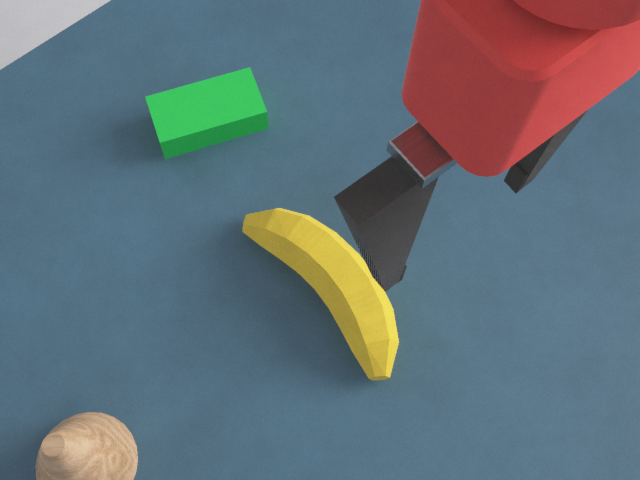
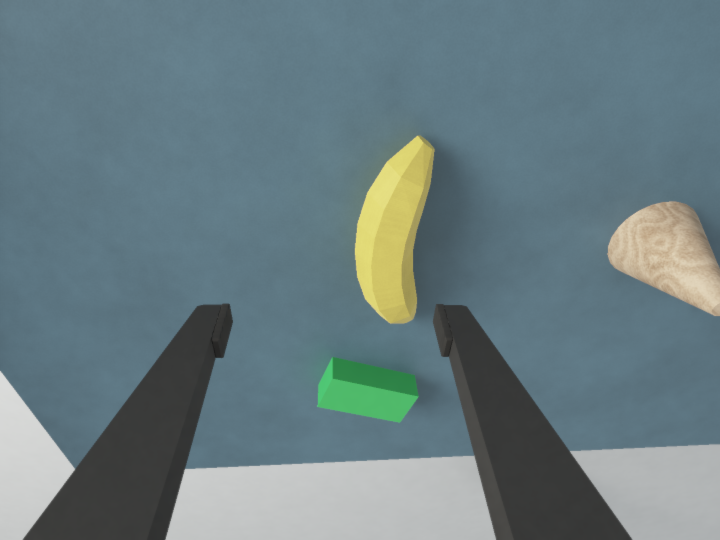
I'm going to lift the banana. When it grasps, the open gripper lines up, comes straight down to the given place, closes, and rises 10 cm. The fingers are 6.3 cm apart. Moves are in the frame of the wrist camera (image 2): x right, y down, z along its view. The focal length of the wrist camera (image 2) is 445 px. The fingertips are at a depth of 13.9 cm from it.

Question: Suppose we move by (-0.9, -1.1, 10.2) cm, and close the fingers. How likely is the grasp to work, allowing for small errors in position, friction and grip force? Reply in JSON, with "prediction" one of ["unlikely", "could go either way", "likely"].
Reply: {"prediction": "unlikely"}

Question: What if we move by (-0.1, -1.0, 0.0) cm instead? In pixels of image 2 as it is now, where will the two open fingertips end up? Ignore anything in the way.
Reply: (227, 278) and (429, 279)

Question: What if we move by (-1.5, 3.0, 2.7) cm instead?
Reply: (213, 386) and (383, 385)

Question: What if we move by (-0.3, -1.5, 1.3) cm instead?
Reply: (234, 264) and (419, 265)

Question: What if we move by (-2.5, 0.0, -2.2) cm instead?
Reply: (109, 320) and (352, 320)

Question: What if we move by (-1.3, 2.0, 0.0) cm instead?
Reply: (188, 377) and (391, 376)

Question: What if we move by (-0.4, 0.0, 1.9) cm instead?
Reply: (236, 306) and (413, 306)

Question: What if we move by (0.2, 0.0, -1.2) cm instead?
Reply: (225, 316) and (446, 316)
